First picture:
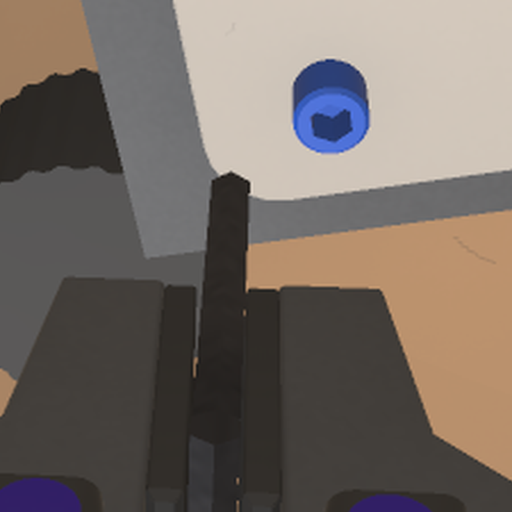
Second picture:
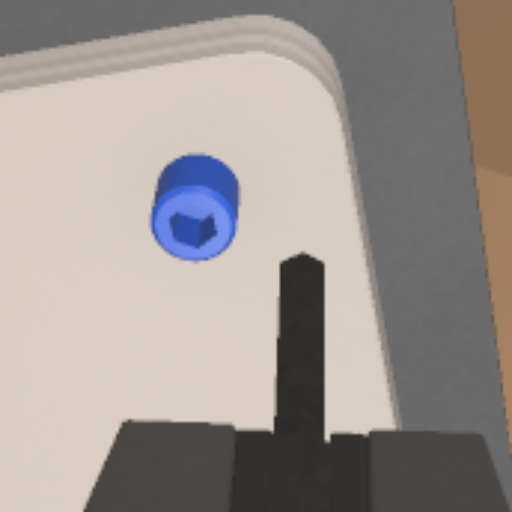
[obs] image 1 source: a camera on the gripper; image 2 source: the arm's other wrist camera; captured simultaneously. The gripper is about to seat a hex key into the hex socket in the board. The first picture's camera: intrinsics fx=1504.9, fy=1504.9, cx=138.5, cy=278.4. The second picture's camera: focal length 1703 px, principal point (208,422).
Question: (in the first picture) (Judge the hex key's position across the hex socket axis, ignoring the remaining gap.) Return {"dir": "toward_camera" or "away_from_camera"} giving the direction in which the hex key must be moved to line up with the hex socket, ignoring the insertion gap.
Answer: {"dir": "toward_camera"}
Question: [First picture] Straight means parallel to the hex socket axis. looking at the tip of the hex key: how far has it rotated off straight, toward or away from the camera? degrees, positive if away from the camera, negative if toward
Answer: +3°
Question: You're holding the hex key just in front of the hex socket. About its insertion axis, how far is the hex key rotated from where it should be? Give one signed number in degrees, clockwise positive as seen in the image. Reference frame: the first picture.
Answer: +12°
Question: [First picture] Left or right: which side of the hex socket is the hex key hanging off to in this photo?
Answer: left
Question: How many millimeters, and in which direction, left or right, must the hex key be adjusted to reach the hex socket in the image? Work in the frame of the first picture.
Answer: 8.0 mm, right
